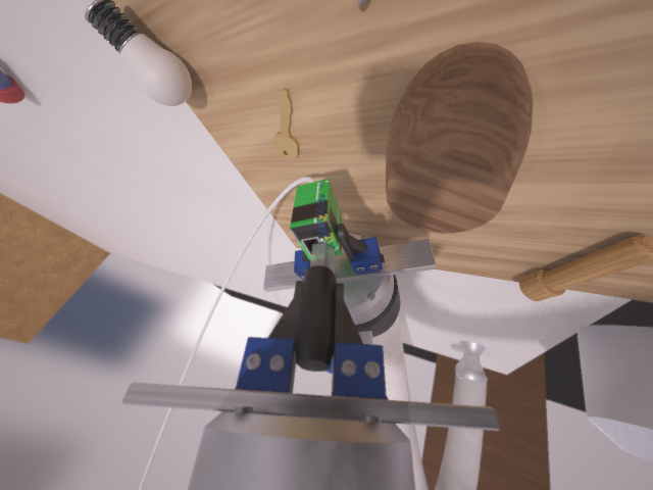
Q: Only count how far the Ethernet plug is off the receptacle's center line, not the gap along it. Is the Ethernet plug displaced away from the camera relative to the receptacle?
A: Yes

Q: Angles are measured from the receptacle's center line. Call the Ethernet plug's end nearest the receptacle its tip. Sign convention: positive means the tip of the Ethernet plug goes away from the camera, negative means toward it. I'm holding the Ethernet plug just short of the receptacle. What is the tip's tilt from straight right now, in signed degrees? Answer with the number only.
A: 2

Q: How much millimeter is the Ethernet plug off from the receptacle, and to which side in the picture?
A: 4 mm to the right

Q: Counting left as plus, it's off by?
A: -4 mm

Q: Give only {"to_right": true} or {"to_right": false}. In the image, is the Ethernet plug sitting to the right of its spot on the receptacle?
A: {"to_right": true}
